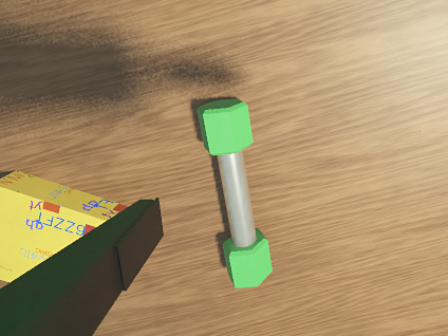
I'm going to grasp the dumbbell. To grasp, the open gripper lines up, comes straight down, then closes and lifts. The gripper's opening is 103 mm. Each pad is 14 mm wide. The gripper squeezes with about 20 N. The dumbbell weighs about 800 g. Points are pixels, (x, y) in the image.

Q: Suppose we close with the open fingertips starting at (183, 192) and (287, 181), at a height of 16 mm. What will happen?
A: It's held firmly, and lifts cleanly.
